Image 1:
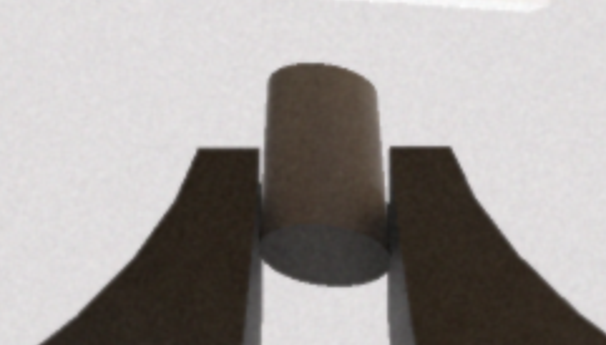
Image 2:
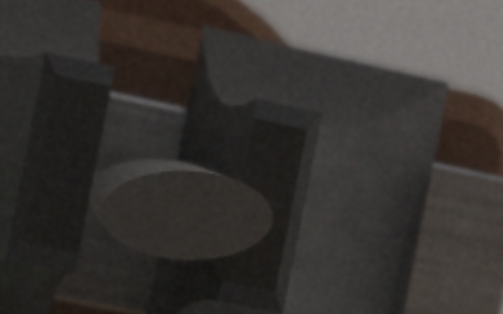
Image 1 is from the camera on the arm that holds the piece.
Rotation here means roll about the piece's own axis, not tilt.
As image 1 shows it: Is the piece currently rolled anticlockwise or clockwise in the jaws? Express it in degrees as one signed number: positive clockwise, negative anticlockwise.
10
